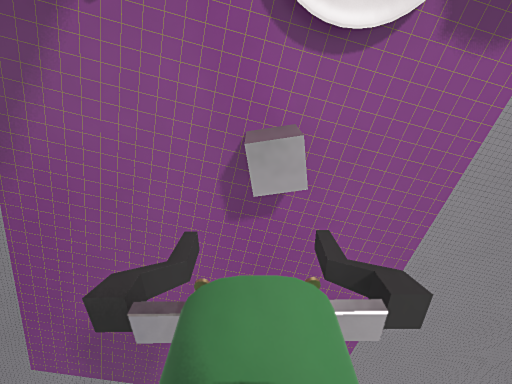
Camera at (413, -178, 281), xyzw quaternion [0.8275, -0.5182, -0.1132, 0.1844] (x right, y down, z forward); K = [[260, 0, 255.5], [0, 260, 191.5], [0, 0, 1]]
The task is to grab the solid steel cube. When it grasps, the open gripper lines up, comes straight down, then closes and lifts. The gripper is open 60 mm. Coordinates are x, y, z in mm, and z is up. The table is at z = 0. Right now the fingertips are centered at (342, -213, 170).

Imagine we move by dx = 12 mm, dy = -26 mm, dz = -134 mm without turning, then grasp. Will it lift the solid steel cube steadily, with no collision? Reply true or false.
false
